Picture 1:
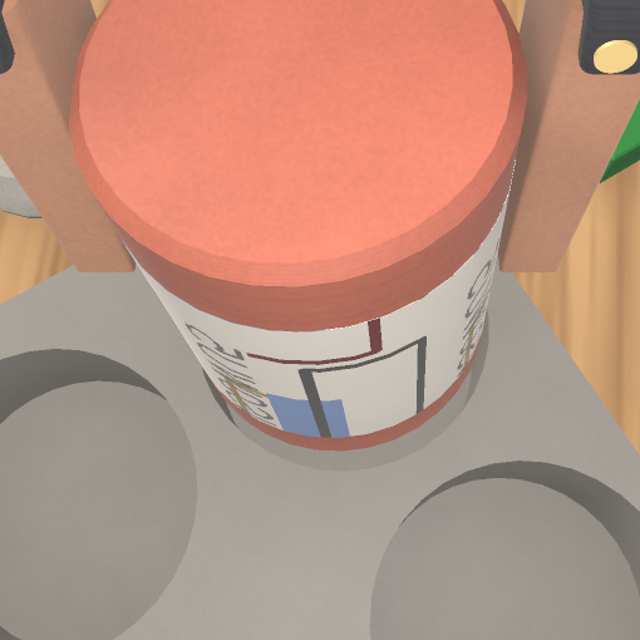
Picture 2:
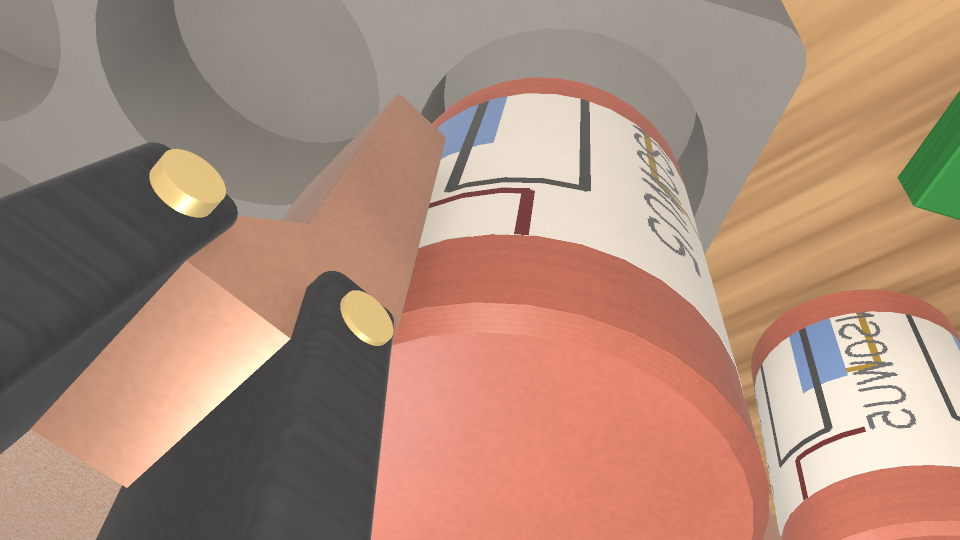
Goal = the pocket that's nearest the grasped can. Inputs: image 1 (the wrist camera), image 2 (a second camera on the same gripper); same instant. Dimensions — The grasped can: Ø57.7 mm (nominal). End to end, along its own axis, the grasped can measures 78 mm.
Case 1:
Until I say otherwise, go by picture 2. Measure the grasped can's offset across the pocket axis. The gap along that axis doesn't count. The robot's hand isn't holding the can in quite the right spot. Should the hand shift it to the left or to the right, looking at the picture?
It should shift it to the right.
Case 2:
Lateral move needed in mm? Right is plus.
1.6 mm
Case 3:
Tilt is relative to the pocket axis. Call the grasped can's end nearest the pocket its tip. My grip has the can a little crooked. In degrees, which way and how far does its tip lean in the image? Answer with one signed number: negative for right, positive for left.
2°
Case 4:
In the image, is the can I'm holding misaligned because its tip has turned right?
No
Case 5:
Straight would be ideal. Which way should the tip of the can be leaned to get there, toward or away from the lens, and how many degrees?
Toward the lens, 7°
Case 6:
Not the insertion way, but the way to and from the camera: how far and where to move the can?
1.5 mm closer to the camera
